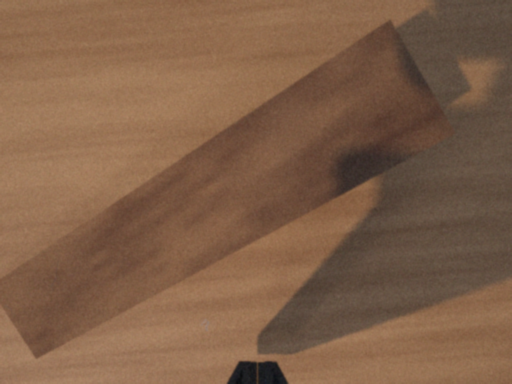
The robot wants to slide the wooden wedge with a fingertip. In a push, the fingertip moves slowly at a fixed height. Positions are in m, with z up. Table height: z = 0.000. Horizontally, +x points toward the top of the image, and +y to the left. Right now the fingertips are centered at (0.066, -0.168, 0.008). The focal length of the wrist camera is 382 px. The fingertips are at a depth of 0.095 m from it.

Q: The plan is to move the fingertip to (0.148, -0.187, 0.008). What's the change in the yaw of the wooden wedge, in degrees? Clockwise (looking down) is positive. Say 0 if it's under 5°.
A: -28
